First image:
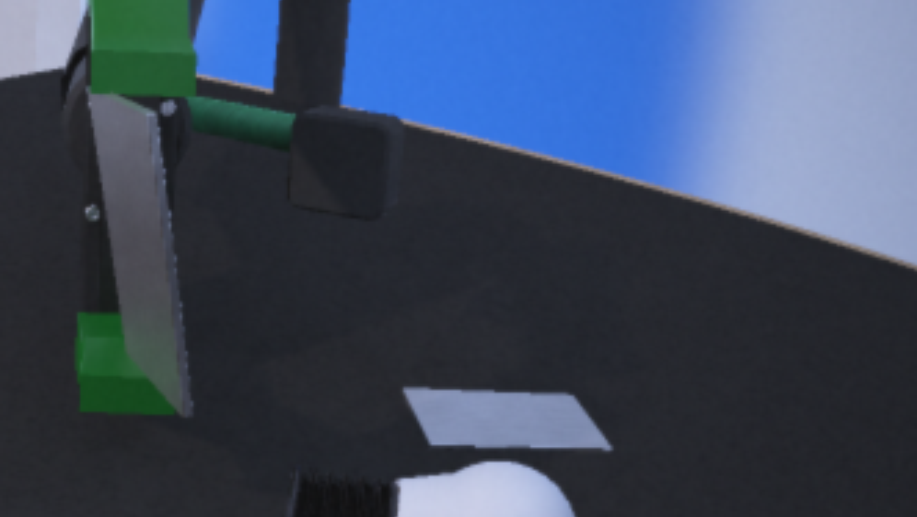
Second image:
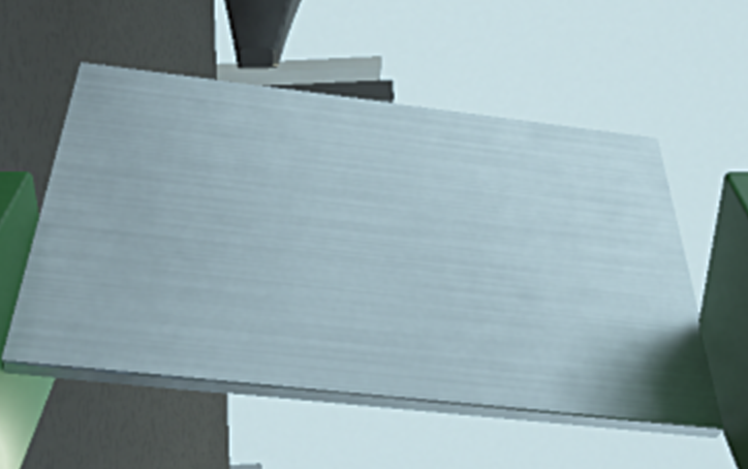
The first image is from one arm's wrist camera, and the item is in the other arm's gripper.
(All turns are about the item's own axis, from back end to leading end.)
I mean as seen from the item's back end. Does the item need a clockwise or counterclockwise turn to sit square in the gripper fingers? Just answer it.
counterclockwise
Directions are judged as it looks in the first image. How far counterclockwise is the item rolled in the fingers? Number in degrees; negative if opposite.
11
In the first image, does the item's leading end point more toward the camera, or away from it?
toward
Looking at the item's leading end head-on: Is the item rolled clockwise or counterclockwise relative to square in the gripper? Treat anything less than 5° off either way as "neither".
counterclockwise
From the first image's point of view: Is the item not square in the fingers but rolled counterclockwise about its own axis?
yes
